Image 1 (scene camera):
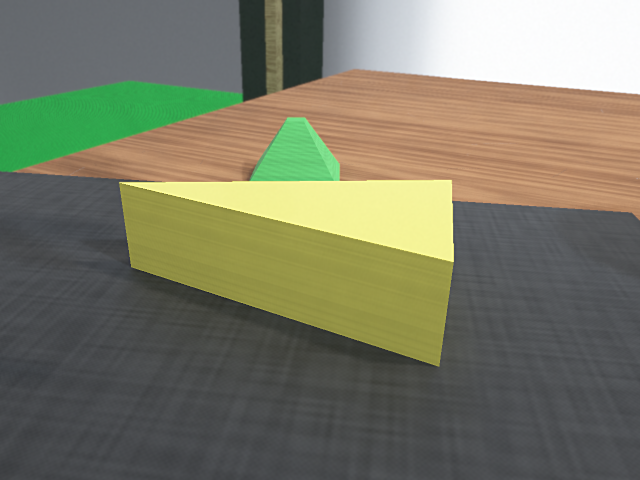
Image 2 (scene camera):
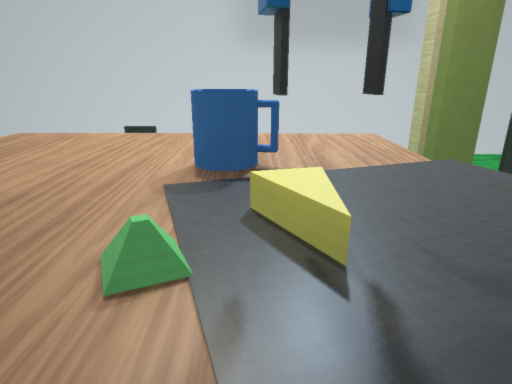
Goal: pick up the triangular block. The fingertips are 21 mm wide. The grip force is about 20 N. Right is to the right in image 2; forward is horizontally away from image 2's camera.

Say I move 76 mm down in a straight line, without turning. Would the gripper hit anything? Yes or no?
Yes
